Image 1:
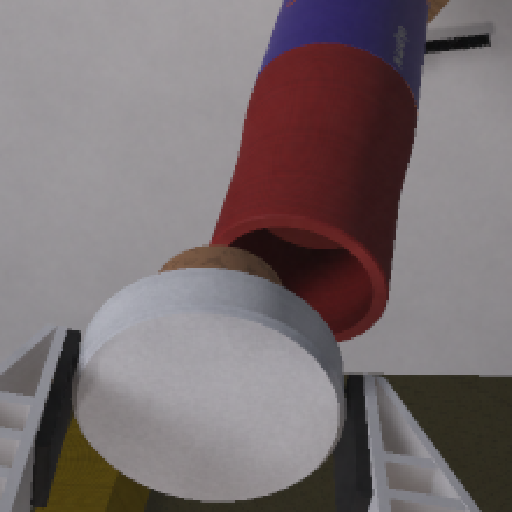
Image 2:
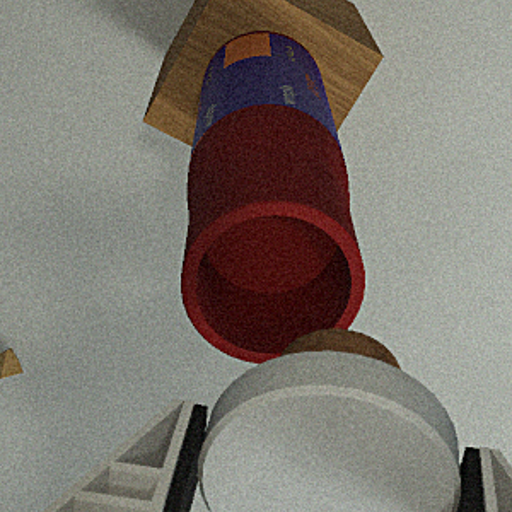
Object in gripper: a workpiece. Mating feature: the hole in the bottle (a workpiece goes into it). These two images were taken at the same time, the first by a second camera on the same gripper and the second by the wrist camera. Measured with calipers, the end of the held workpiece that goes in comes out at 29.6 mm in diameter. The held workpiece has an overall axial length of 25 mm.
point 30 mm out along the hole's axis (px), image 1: (264, 419)
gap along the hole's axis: 15.6 mm
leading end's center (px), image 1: (218, 298)
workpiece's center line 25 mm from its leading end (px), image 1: (207, 411)
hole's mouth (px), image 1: (294, 284)
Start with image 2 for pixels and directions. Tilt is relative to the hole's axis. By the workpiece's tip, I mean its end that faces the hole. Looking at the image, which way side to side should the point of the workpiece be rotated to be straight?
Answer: Left
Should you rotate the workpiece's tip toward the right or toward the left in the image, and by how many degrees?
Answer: Toward the left, 9.9°
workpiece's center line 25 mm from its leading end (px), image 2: (327, 488)
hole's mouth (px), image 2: (273, 286)
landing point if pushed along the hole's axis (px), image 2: (331, 333)
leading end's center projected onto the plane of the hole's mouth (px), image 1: (237, 234)
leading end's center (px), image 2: (338, 379)
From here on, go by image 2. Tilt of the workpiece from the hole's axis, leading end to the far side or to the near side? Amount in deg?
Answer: near side, 6.8 degrees
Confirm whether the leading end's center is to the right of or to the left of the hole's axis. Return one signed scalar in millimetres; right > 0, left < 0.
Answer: 10.0
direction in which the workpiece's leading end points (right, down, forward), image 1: [0.08, -0.47, 0.88]
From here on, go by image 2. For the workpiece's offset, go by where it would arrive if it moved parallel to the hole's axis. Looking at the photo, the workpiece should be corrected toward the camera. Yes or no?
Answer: Yes
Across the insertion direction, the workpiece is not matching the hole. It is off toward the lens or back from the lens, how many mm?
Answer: Back from the lens, 11.8 mm.
